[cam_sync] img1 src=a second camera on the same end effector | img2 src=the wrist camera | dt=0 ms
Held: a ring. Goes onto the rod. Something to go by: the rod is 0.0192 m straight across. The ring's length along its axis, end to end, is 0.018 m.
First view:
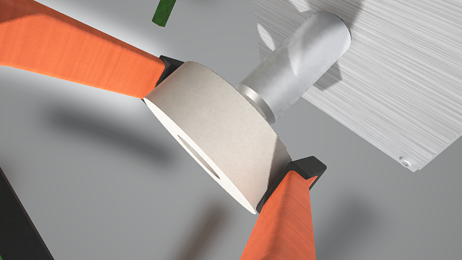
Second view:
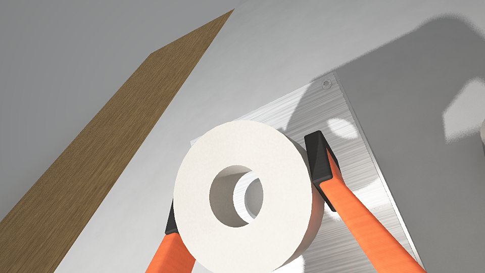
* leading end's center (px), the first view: (235, 121)
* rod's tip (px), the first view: (251, 108)
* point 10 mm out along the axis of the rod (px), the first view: (231, 127)
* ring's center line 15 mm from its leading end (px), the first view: (205, 150)
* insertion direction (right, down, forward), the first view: [0.70, -0.68, 0.20]
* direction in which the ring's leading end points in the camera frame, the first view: [0.70, -0.68, 0.21]
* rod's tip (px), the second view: (262, 199)
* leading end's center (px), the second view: (256, 197)
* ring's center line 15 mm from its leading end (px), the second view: (239, 195)
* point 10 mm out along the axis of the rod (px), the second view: (252, 198)
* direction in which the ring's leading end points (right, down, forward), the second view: [0.45, 0.20, 0.87]
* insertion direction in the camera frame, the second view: [0.45, 0.20, 0.87]
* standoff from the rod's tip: 7 mm
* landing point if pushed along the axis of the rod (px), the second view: (263, 197)
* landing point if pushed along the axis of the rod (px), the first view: (249, 107)
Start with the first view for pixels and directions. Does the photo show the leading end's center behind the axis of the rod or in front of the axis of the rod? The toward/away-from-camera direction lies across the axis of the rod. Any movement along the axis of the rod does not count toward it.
behind
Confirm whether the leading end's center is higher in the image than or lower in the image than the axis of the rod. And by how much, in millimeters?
0 mm
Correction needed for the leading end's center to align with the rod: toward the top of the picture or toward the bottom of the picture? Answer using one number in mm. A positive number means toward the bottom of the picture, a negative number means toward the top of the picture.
0
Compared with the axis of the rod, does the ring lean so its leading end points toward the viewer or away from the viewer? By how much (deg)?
0 degrees
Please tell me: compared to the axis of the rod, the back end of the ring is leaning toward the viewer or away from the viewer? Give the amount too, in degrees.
0 degrees
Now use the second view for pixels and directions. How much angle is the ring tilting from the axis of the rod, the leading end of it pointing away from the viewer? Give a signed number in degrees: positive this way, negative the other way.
0
